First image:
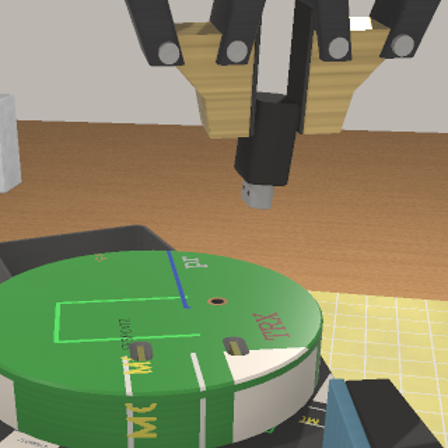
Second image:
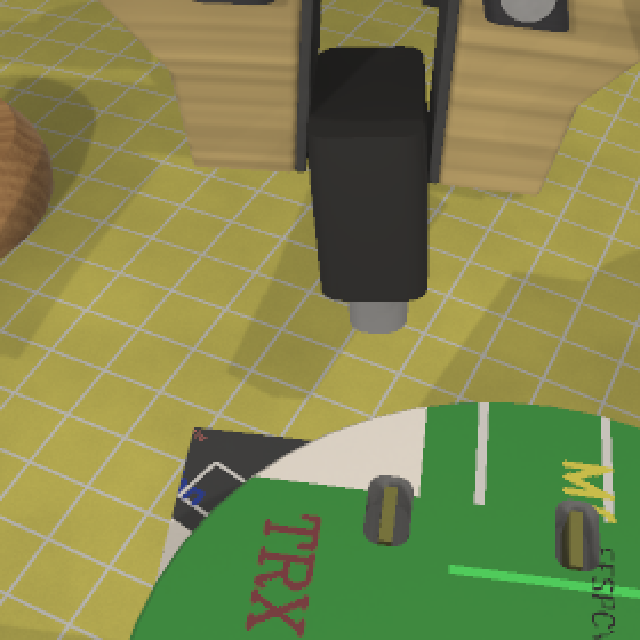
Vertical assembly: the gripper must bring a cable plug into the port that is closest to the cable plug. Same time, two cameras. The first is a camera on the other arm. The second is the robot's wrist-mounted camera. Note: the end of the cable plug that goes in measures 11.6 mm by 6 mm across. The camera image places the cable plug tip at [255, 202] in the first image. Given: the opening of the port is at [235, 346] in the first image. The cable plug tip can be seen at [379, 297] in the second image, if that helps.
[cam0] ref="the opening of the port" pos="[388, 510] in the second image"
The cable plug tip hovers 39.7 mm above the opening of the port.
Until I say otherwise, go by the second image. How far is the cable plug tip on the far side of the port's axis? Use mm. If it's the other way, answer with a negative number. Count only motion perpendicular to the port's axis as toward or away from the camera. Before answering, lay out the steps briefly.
The second image: tip at [379, 297], port at [388, 510]
The first image: tip at [255, 202], port at [235, 346]
Let g be the gap along the axis, d the offset away from the second image's camera, and s the offset to the right in the second image
s ≈ -4.2 mm
In the second image it looks 22.3 mm out along the axis: 0.6 g + 0.8 d + 0.02 s = 22.3
In the first image it looks 36.7 mm out along the axis: 0.9 g - 0.43 d - 0.08 s = 36.7
Solving: g = 39.6 mm, d = -1.7 mm
Answer: -1.7
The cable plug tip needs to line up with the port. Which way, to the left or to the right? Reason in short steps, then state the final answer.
Tip at [379, 297], port at [388, 510]
Gap along the axis ≈ 39.7 mm
Pushed straight in, it lands at [356, 515]
Its miss has a component of 31.3 px to the left
Scale that way ≈ 7.43 px/mm
Offset = 31.3 / 7.43 = 4.2 mm
Answer: right
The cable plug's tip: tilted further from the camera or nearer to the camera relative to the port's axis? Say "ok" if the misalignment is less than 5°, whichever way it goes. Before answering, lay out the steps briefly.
If it were straight, the cable plug would be seen about 47° from end-on
It's seen about 48° from end-on
Its tail end leans 48 - 47 = 1° further from the camera, so its tip points nearer to the camera
Answer: ok
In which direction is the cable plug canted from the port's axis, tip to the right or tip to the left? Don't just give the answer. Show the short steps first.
Tip at [379, 297]
20 mm back along its center line: [371, 143]
If it were straight, that would be at [395, 145]
The difference has a component of 24.4 px to the left
At about 10.63 px/mm, that's 24.4 / 10.63 = 2.3 mm
Its tail end leans asin(2.3 / 20) = 7° that way, so its tip points to the right
Answer: right
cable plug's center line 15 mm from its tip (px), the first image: [264, 144]
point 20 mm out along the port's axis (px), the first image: [237, 277]
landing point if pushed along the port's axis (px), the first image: [249, 342]
